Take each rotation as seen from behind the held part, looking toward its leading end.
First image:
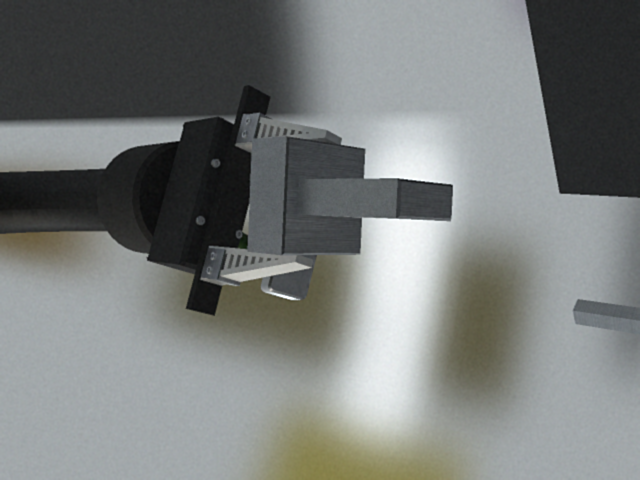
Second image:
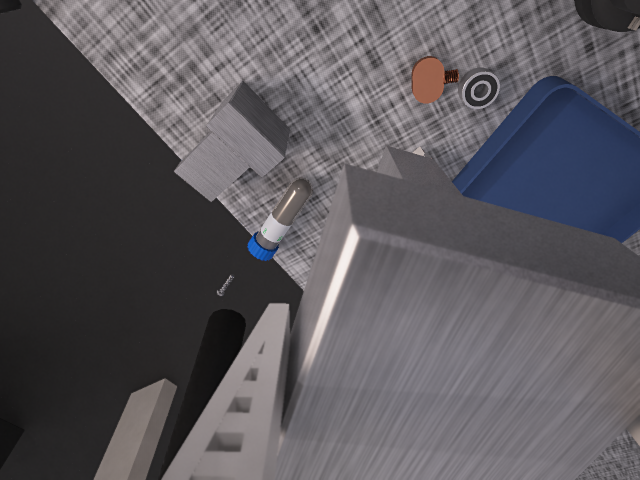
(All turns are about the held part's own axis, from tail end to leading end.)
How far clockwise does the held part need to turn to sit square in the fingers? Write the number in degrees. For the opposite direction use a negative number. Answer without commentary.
-15

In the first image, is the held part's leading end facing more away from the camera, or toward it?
Toward

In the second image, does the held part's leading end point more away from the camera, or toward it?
Away

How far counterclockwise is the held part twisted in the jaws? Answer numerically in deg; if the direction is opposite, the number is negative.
-15
